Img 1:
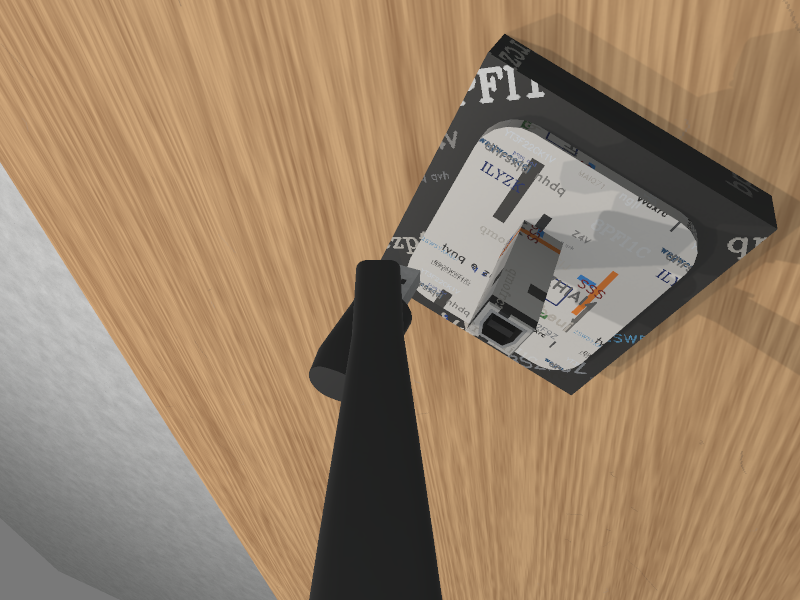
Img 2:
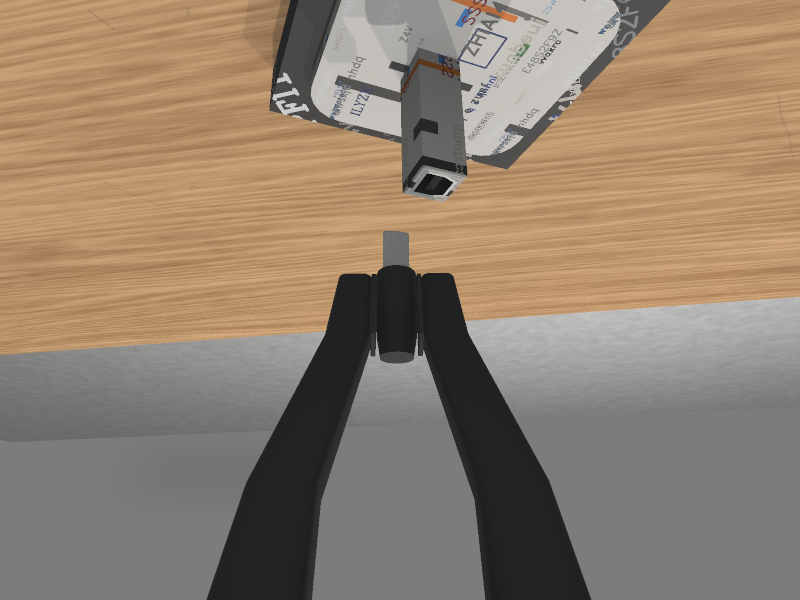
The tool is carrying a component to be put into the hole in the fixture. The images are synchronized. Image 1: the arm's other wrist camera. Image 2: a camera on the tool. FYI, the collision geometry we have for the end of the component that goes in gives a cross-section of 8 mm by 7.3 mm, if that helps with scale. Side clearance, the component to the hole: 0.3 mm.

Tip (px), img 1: (404, 277)
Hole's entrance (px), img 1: (499, 330)
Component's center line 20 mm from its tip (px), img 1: (369, 331)
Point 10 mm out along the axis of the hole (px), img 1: (488, 359)
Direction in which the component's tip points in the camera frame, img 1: [0.38, -0.61, 0.69]
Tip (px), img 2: (396, 237)
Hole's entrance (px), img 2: (434, 185)
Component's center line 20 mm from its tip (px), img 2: (396, 300)
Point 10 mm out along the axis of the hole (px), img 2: (435, 220)
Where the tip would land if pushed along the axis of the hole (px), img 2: (396, 233)
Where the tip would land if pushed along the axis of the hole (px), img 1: (406, 274)
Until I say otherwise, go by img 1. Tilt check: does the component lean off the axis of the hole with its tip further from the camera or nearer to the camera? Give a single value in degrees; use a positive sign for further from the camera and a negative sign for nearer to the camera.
0.2
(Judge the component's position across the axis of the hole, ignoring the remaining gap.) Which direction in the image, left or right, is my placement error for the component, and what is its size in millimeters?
Left, 26 mm
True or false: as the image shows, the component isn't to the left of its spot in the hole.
False
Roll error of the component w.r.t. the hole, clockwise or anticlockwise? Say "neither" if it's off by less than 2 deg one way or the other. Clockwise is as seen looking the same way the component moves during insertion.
Anticlockwise
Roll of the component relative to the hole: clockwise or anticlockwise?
Anticlockwise
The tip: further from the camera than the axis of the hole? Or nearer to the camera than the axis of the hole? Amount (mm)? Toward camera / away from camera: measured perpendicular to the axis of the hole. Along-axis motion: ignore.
Nearer, 3 mm
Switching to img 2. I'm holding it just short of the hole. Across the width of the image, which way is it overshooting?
To the left.
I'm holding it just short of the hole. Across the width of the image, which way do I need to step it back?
To the right.
